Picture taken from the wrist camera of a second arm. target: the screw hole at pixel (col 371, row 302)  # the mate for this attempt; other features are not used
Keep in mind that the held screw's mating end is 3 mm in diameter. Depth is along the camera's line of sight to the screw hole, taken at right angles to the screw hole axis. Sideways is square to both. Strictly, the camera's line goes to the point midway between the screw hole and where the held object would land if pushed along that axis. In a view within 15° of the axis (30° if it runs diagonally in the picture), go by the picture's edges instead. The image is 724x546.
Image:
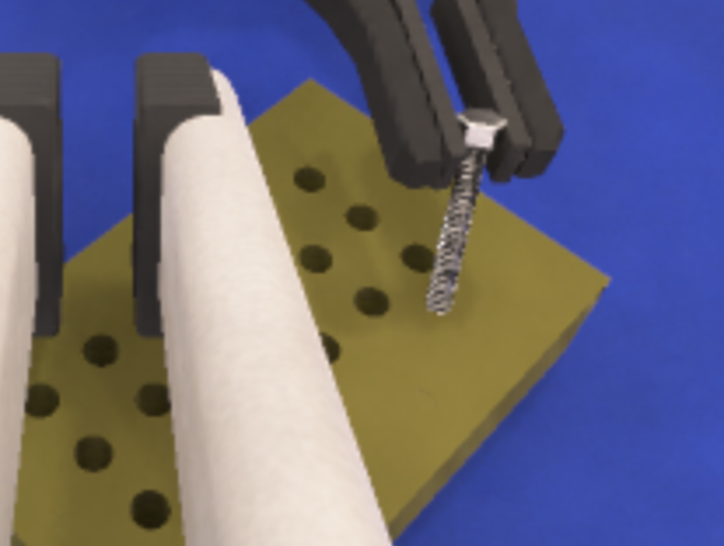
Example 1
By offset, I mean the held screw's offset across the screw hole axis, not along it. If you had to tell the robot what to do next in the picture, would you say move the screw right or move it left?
I'd say move it left.
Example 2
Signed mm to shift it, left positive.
7.1 mm
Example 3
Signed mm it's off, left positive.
-7.1 mm
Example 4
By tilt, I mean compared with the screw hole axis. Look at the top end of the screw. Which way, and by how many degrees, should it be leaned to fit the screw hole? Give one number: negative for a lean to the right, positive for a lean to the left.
-8°
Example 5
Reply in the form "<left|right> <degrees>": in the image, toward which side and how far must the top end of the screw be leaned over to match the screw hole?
right 8
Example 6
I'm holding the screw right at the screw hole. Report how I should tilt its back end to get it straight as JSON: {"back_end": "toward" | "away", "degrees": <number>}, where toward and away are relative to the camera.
{"back_end": "toward", "degrees": 20}
